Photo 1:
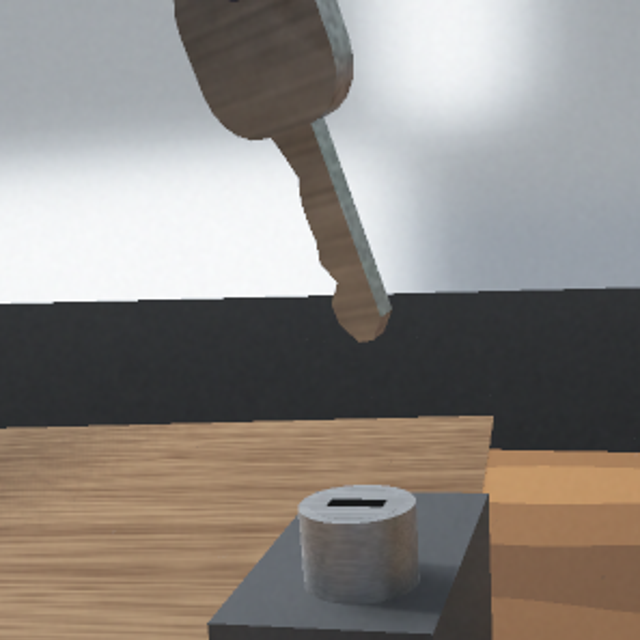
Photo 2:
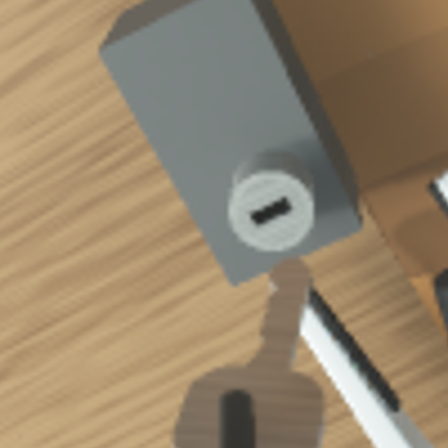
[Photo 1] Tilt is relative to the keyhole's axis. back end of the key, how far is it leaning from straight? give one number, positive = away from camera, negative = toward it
-5°
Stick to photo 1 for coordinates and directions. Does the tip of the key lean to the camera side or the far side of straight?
It leans to the far side, by 5°.
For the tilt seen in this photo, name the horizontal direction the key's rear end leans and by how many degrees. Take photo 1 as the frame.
Left, 16°
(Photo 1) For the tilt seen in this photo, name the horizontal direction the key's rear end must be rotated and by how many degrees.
Right, 16°
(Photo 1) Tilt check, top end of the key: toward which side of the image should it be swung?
Right
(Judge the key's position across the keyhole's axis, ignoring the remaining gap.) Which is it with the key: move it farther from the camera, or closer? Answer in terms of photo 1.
Move it farther from the camera, 3 mm.
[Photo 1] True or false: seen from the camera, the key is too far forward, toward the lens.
True
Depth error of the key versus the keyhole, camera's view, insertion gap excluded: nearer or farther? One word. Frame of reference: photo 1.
nearer
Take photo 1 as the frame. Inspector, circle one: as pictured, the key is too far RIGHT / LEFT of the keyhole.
Right
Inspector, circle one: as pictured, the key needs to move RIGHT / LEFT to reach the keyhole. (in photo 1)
Left
